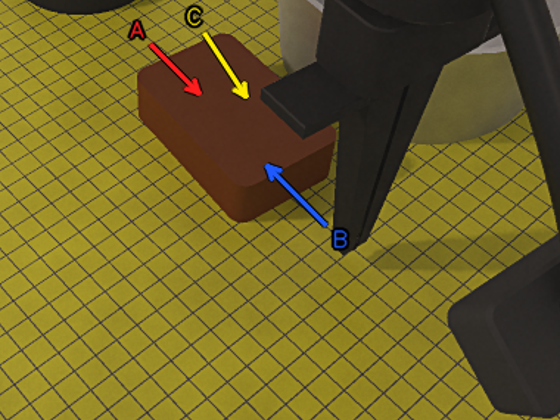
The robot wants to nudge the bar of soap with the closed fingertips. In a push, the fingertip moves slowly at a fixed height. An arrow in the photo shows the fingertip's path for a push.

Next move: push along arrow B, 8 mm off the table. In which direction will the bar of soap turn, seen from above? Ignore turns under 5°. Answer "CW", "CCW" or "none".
none
